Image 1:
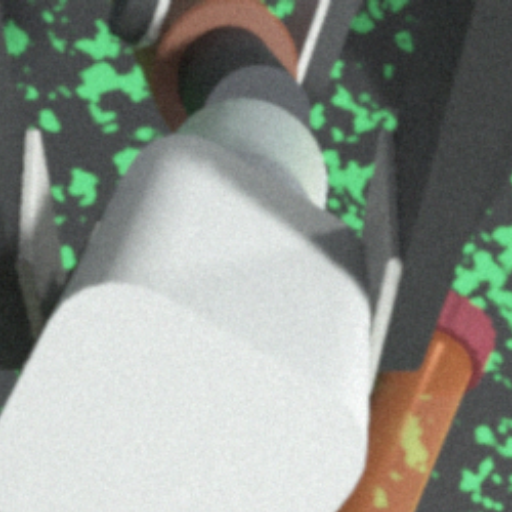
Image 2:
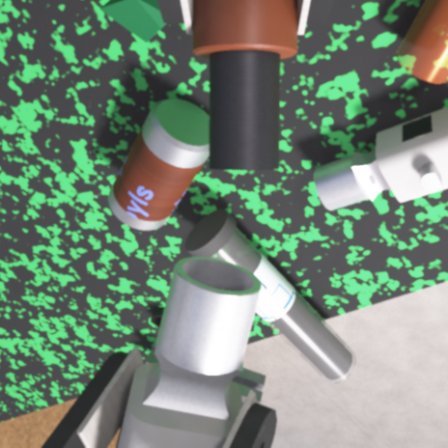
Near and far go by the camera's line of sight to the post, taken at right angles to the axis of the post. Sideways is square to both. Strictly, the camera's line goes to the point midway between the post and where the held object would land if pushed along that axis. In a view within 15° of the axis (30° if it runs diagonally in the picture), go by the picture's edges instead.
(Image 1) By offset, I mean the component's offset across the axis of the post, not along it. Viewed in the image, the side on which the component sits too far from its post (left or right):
Left

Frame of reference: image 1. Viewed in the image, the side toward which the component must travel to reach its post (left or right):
Right

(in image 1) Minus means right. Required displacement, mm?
-5.7 mm

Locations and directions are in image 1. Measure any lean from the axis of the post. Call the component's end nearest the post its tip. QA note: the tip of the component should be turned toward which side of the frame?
Left

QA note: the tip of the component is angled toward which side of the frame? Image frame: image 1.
Right
